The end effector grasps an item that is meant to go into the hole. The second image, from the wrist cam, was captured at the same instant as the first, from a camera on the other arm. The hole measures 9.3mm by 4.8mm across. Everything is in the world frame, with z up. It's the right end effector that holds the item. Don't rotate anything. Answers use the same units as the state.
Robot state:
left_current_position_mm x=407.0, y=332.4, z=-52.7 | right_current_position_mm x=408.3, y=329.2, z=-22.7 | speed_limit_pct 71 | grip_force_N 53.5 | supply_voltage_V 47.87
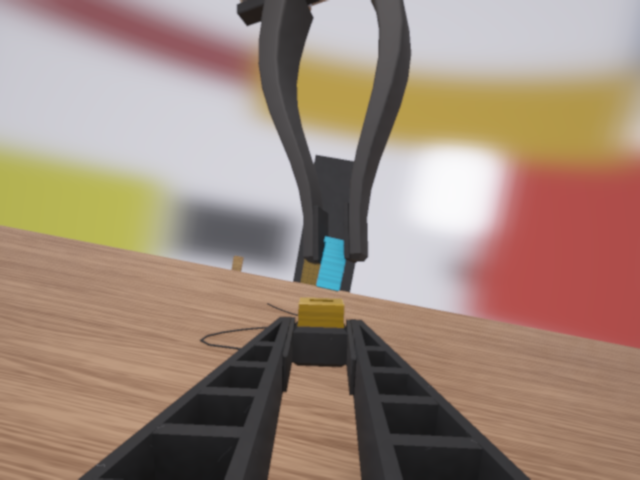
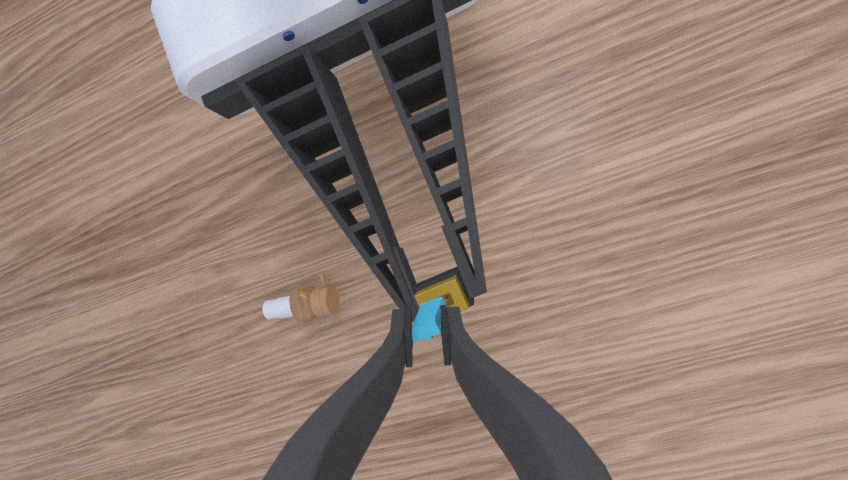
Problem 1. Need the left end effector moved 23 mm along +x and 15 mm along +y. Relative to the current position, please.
x=23.0, y=15.0, z=0.0
